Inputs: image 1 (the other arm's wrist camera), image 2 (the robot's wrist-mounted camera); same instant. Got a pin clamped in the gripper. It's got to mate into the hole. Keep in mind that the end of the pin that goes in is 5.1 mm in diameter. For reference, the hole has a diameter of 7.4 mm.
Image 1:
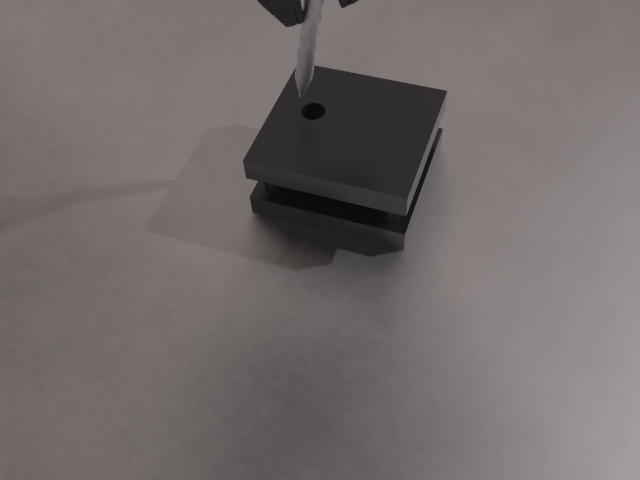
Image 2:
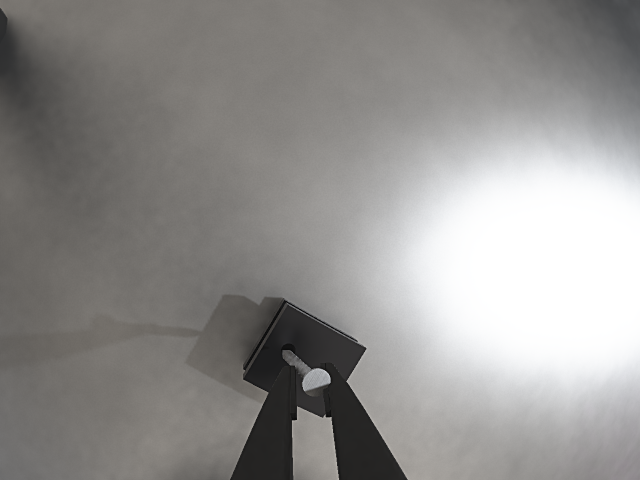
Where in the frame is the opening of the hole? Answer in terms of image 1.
[313, 111]
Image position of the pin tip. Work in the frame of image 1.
[300, 97]
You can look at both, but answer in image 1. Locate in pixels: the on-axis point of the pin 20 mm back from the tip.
[308, 40]
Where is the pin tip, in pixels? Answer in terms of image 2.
[283, 350]
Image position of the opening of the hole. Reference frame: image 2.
[288, 350]
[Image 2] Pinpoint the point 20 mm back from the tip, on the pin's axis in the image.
[295, 362]
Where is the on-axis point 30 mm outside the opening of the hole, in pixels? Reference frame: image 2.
[296, 370]
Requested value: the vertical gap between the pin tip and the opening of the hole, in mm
4.8 mm
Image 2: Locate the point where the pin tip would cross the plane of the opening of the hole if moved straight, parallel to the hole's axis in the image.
[282, 348]
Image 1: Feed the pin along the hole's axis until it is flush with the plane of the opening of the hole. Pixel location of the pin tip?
[301, 110]
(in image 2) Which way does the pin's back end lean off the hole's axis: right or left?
right
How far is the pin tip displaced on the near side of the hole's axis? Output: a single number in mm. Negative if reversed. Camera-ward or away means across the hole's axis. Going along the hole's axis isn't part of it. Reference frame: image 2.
2.3
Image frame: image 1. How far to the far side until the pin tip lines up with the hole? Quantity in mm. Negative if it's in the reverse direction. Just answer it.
-0.9
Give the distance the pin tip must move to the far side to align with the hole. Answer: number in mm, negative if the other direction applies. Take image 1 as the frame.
-0.9
